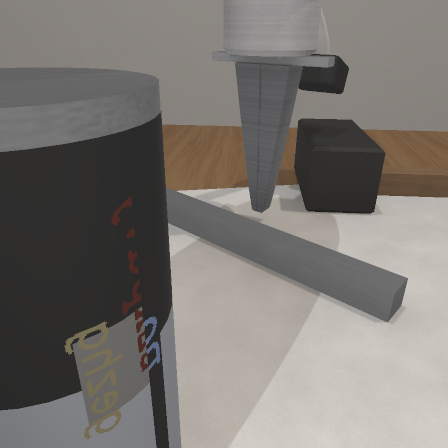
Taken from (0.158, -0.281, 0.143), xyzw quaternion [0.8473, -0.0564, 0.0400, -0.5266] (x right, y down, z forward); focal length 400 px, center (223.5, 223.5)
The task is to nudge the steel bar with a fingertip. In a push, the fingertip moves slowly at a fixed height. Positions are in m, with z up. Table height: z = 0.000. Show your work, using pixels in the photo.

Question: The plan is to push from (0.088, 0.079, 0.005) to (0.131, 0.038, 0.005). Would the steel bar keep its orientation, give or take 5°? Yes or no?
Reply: Center of mass: (234, 232)
Path: (94, 190) to (139, 206)
The line of the push goes through the center of mass.
That leaves almost no lever to turn it.
Answer: Yes
